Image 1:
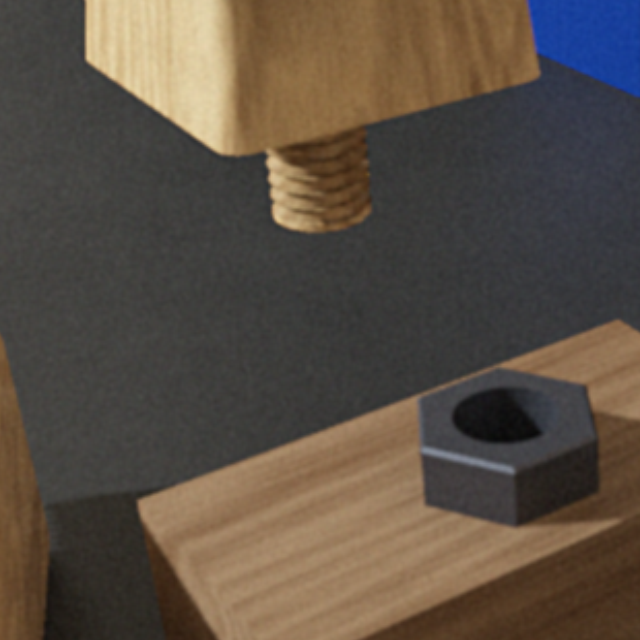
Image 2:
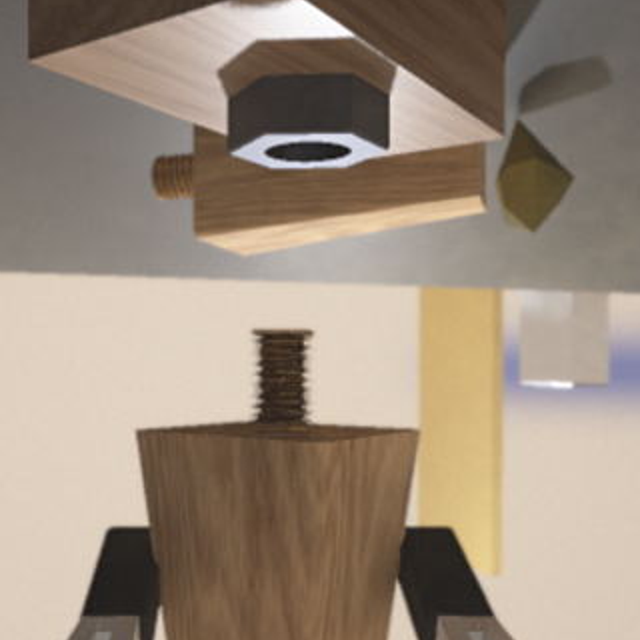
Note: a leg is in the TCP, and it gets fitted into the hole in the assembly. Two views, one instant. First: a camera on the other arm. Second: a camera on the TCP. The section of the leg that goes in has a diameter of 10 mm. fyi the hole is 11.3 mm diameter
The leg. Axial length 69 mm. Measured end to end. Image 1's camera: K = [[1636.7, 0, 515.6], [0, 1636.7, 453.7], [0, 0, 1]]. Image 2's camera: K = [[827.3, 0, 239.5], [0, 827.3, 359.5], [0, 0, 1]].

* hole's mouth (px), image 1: [505, 414]
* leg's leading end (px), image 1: [322, 212]
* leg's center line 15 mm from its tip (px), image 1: [309, 64]
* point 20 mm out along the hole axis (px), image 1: [497, 240]
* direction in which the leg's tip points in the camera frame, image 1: [0.02, 0.84, 0.54]
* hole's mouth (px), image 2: [307, 152]
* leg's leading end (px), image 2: [282, 330]
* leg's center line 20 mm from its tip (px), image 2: [281, 463]
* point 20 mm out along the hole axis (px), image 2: [307, 307]
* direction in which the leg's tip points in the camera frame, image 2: [0.01, -1.00, 0.01]
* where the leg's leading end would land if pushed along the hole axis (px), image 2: [282, 180]
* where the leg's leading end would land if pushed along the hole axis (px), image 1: [344, 407]

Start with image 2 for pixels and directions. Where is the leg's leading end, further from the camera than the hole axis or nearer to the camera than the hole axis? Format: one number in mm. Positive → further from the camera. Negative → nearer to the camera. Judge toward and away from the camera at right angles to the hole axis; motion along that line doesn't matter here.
17

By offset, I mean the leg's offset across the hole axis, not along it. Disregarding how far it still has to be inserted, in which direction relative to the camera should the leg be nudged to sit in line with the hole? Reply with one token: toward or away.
toward

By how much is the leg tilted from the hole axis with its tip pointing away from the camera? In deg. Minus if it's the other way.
1
